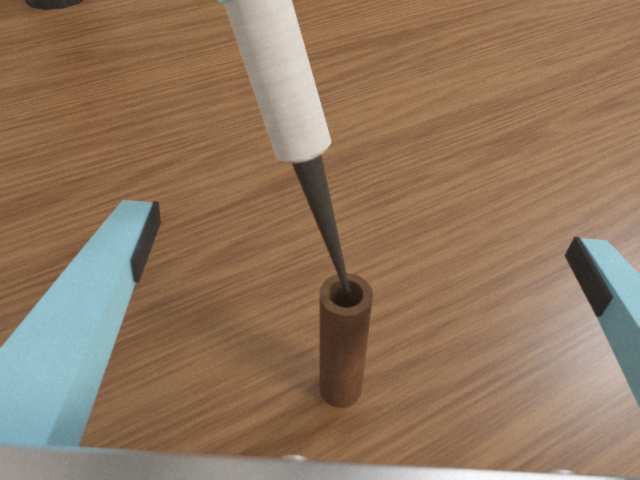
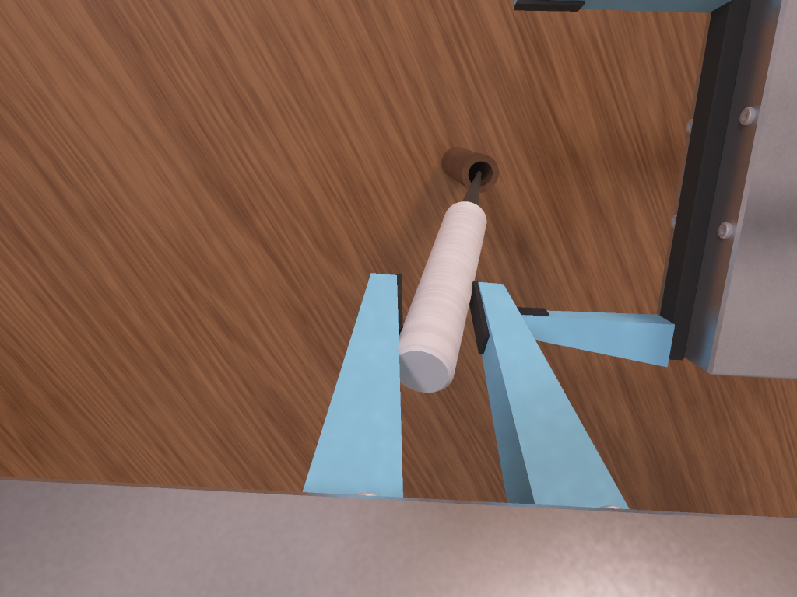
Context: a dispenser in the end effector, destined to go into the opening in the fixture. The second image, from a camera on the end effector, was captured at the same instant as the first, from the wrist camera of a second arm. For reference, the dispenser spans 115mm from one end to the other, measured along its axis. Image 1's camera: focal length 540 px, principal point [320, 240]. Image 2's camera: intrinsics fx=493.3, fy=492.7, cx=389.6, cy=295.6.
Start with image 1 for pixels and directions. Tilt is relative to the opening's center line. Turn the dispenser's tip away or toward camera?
away
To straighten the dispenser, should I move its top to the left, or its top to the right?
Top to the right
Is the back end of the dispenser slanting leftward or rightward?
It slants leftward.
